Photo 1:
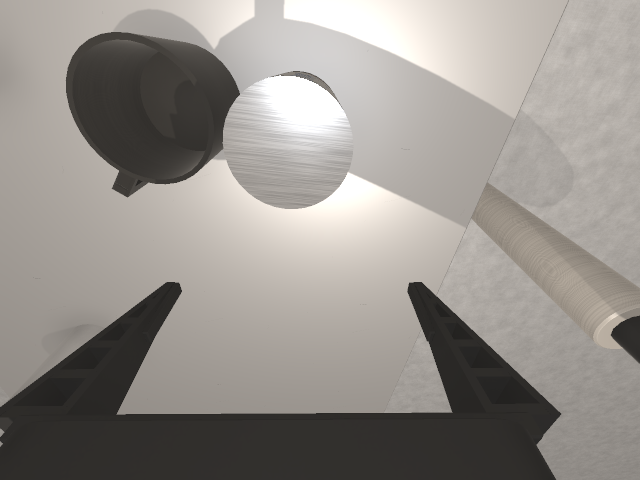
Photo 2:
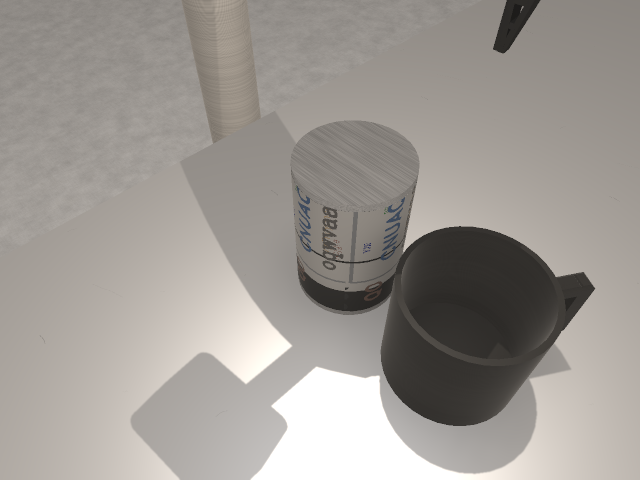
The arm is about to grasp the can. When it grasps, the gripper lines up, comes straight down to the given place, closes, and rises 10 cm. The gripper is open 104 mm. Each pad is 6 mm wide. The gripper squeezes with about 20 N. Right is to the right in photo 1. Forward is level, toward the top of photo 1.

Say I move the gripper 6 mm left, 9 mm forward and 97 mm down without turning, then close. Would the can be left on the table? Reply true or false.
true

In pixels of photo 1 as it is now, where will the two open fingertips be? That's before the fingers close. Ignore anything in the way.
[223, 189] and [365, 189]

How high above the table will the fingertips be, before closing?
78 mm
